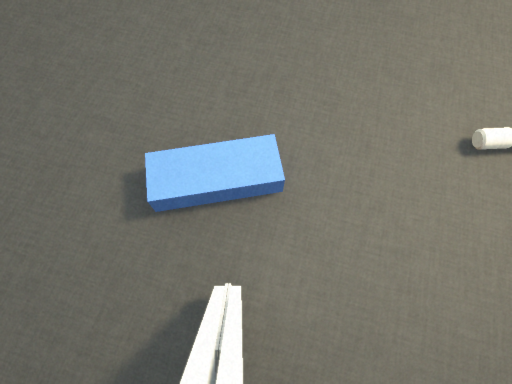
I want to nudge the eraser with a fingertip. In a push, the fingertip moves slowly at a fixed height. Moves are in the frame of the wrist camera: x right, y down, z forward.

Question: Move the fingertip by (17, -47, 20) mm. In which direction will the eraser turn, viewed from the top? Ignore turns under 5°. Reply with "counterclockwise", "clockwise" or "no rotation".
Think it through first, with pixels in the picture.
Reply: The push goes from (228, 298) to (272, 173).
In the picture, it goes mostly up.
The center of mass is at (215, 172).
The push's line passes right of the center of mass.
Pushing up, right of the center of mass, turns it counterclockwise.
Answer: counterclockwise

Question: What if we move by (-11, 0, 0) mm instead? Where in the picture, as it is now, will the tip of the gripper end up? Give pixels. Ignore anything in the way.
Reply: (198, 298)
